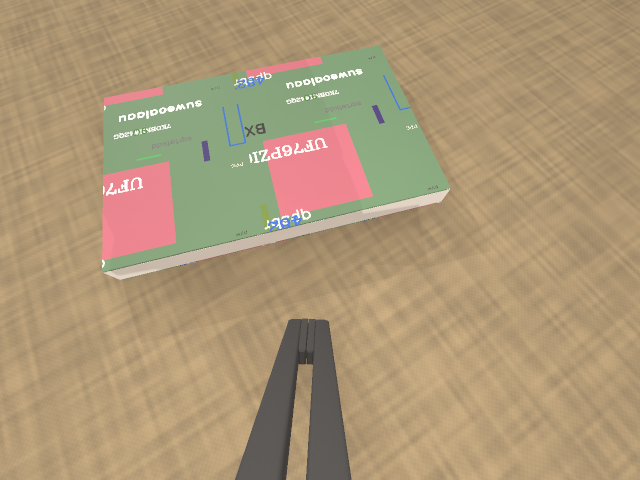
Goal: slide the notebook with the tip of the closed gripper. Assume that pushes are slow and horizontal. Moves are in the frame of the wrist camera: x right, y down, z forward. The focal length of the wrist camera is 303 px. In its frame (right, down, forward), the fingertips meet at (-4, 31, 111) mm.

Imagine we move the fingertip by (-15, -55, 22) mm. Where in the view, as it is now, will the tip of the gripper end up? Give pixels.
(276, 186)

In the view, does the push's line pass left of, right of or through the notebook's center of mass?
Through it

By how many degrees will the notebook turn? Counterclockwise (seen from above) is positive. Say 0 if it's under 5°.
0
